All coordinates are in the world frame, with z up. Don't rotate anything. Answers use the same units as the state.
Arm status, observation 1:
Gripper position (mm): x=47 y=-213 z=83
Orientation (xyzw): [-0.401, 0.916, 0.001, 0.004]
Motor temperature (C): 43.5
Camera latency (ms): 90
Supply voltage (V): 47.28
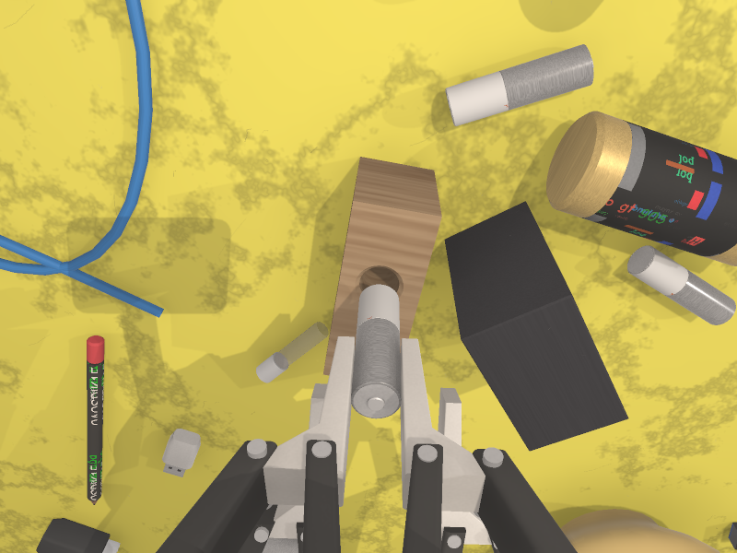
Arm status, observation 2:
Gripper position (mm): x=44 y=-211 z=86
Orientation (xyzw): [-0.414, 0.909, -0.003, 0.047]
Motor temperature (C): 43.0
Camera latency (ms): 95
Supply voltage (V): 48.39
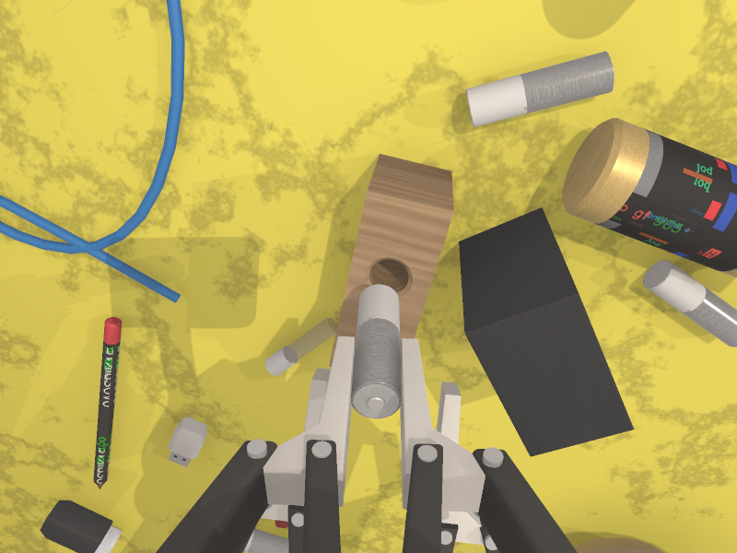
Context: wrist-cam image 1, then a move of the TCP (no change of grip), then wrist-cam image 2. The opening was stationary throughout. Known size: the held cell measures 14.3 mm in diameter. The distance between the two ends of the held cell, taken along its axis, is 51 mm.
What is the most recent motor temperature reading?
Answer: 43.0 C
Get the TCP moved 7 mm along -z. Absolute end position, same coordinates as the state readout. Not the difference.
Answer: x=44 y=-211 z=79
